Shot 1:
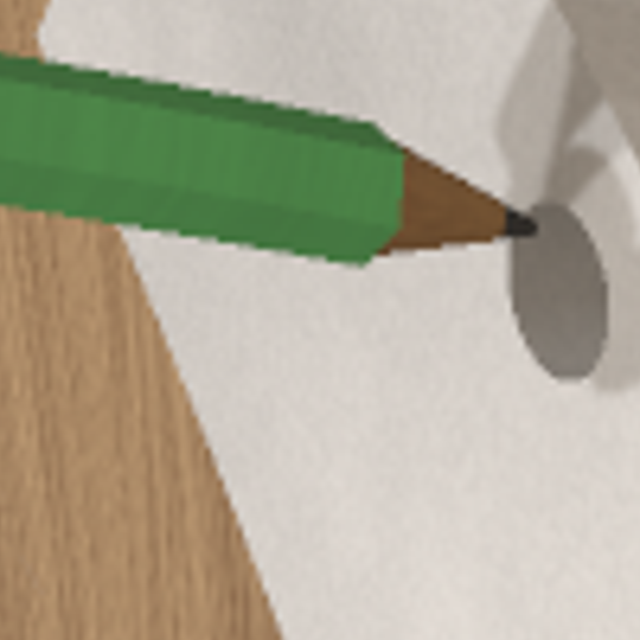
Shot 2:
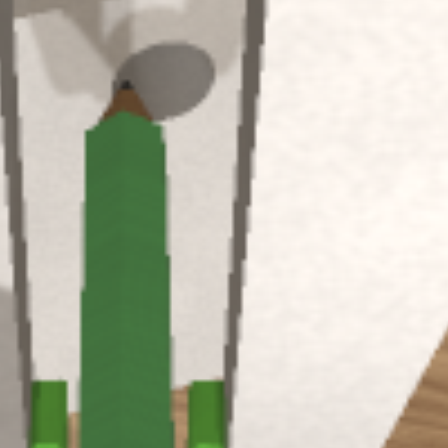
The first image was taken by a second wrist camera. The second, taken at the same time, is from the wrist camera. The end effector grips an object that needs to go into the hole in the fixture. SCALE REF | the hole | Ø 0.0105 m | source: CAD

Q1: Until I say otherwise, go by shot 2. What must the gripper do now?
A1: Swing the object's back end 11 degrees right and 12 degrees to the far side, pivoting on its leading end. Move the object 3.5 mm right and 1.8 mm to the far side. Then slide it straight in.
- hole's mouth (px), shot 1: (557, 291)
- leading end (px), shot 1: (534, 228)
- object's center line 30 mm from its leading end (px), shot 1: (74, 141)
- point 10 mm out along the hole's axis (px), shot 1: (414, 314)
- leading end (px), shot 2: (126, 84)
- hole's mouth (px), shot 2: (163, 82)
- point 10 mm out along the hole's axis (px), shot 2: (191, 144)
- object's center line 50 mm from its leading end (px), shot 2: (126, 406)
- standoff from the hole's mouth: 0.3 mm
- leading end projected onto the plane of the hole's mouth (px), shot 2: (125, 82)
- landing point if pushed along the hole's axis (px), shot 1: (537, 228)

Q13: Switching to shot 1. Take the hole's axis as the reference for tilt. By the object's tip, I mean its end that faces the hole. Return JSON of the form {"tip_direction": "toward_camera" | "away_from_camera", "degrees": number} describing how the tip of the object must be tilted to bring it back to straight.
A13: {"tip_direction": "toward_camera", "degrees": 2}

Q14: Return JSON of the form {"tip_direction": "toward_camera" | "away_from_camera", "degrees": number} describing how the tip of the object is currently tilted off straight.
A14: {"tip_direction": "away_from_camera", "degrees": 2}
